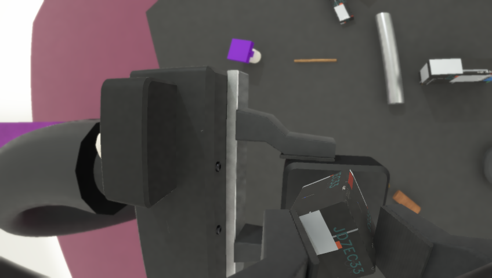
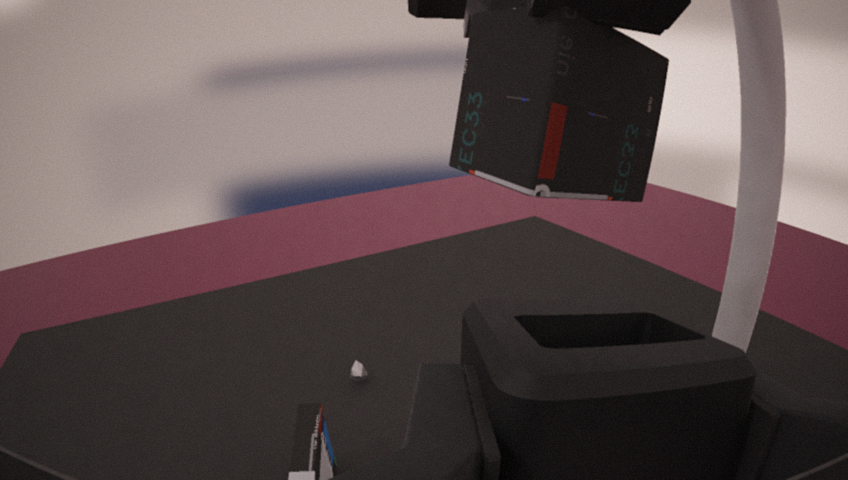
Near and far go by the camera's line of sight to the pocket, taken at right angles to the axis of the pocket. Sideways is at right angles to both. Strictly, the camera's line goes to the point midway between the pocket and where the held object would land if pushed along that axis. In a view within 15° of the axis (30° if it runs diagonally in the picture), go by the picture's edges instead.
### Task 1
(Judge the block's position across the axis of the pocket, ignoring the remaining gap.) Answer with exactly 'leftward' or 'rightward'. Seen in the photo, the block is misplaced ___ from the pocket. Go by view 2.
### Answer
leftward
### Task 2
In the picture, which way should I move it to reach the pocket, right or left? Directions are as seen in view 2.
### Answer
right
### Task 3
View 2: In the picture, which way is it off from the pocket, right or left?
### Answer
left
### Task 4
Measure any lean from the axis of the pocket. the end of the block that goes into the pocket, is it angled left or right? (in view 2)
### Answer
left
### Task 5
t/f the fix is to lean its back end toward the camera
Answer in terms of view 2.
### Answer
false
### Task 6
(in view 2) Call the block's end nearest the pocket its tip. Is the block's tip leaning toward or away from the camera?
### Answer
It's leaning away from the camera.
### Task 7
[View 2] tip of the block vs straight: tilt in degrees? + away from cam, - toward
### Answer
+11.0°
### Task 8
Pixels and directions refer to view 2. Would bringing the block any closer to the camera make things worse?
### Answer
Yes
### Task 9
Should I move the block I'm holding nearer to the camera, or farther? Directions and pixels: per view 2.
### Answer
I should move it farther.
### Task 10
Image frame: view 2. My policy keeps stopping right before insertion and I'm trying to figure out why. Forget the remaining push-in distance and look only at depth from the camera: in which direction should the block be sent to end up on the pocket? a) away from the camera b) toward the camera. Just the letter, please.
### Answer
a
